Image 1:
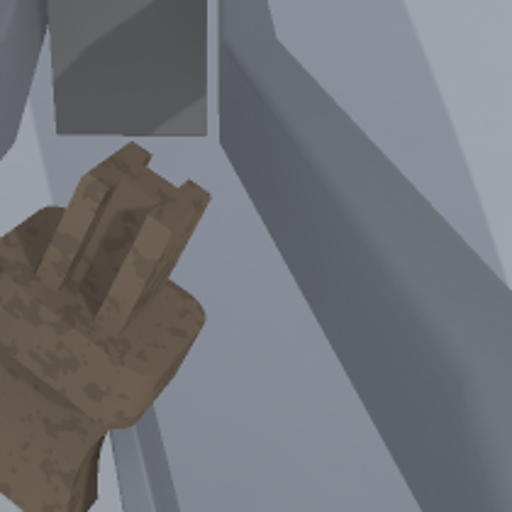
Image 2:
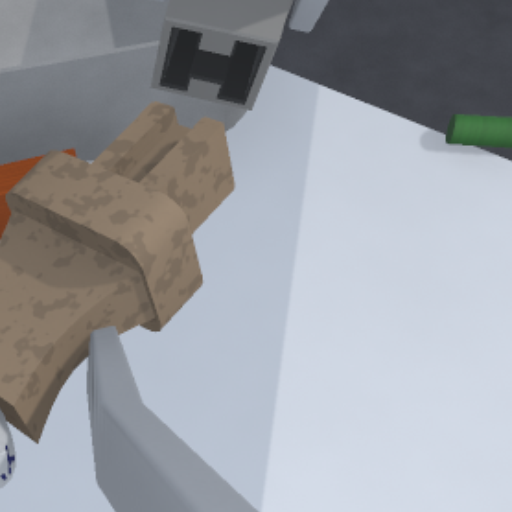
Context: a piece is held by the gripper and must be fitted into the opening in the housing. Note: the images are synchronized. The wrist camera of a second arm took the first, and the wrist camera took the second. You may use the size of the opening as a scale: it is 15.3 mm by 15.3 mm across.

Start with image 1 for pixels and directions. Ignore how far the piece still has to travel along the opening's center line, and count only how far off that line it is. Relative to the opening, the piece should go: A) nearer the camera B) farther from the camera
A
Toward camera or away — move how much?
1.7 mm toward the camera.
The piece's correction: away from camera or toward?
Toward the camera.
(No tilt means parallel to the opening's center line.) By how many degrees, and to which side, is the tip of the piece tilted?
24° to the right
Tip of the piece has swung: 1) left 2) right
2
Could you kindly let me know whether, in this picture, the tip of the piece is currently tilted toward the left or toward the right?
The tip is tilted toward the right.
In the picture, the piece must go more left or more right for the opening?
More left
